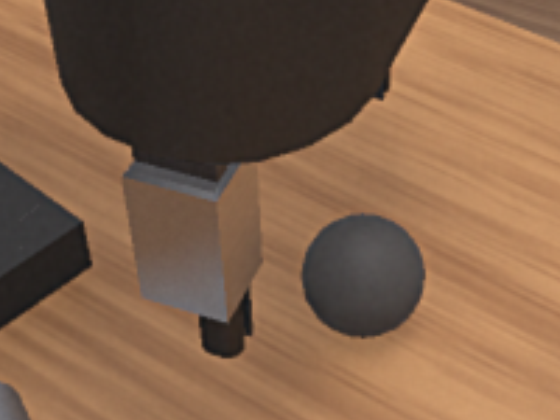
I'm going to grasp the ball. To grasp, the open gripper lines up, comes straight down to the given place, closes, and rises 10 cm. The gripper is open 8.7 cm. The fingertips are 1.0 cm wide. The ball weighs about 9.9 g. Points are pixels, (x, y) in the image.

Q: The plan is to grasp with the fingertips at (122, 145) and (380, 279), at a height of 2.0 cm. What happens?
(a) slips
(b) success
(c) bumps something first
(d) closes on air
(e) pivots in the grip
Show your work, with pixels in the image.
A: Way in: a finger hits the ball at (388, 249).
Answer: c
